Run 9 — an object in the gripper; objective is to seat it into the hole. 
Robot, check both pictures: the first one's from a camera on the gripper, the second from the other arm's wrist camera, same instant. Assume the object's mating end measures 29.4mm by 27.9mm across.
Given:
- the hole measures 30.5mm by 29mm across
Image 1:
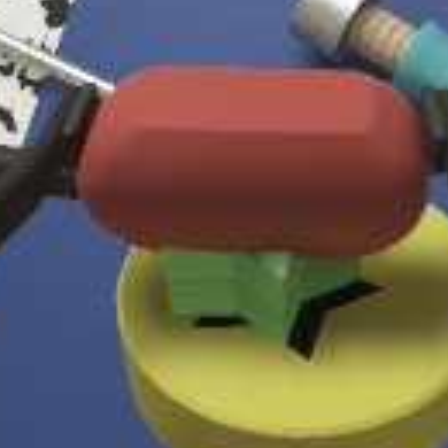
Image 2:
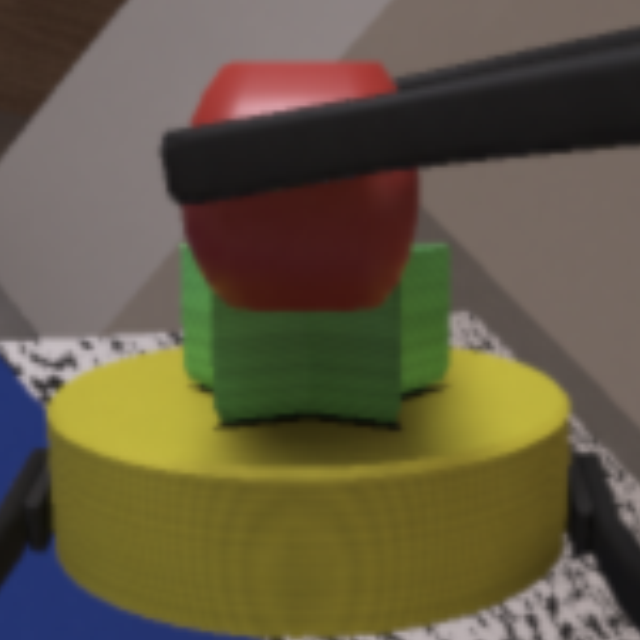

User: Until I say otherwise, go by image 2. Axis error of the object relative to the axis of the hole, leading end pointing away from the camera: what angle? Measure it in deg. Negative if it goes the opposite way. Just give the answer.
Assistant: 0

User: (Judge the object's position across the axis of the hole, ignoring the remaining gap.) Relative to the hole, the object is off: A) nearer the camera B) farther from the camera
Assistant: A

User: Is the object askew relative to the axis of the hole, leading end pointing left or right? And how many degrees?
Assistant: 0°
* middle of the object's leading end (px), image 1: x=259, y=279
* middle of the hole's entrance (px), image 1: x=280, y=286
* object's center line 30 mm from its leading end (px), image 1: x=253, y=126
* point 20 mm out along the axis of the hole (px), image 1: x=278, y=191
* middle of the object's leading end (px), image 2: x=313, y=391
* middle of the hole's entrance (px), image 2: x=314, y=398
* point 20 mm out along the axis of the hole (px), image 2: x=313, y=216
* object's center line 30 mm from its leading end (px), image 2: x=310, y=108
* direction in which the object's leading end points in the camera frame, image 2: [0.00, 0.99, 0.12]
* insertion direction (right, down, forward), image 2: [0.00, 0.99, 0.11]
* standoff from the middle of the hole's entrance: 2 mm
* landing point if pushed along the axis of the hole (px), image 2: x=313, y=405
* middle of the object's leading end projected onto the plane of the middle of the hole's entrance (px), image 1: x=259, y=286
